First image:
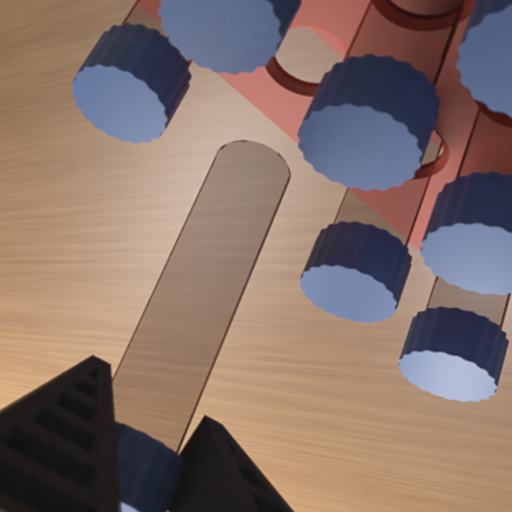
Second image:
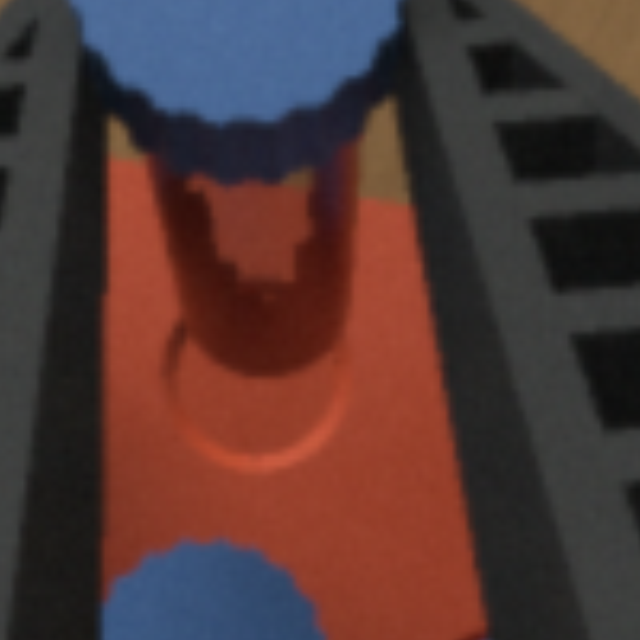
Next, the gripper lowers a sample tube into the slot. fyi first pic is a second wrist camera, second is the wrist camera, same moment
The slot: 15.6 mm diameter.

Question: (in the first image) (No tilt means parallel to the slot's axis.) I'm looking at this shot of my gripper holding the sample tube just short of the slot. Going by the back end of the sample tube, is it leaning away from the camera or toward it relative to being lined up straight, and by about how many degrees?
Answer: Away from the camera, 3°
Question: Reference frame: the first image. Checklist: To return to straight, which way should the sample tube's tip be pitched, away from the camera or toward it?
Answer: The tip should be pitched 3° away from the camera.
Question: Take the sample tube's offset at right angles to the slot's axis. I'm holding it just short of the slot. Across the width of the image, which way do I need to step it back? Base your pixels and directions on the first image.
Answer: To the right.
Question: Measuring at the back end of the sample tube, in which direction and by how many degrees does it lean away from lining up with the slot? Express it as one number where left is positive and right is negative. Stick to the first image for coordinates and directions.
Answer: -2°
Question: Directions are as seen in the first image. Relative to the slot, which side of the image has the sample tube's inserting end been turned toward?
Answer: Left
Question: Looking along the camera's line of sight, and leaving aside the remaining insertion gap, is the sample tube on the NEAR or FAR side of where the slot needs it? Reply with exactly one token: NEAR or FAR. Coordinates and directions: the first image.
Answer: FAR
